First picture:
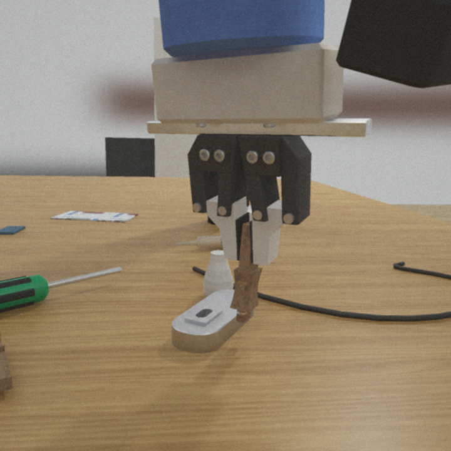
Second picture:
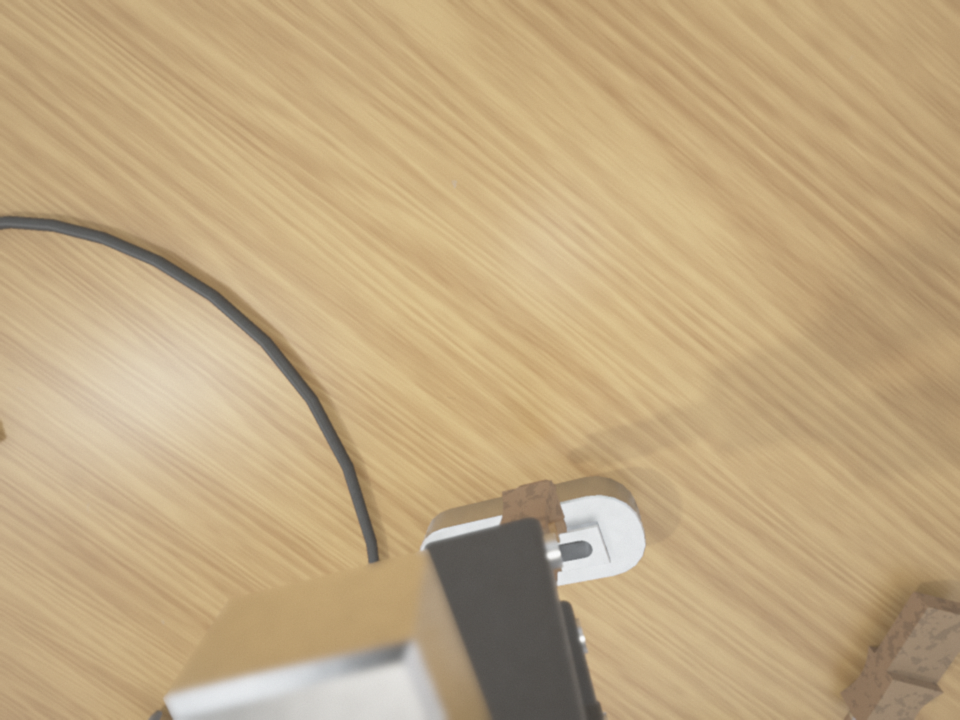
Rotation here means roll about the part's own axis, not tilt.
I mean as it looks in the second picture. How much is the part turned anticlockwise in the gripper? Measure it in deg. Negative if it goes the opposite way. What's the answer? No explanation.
5
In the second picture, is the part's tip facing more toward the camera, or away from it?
away
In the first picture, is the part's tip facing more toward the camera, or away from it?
away
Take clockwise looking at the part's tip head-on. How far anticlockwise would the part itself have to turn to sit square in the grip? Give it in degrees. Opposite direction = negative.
5
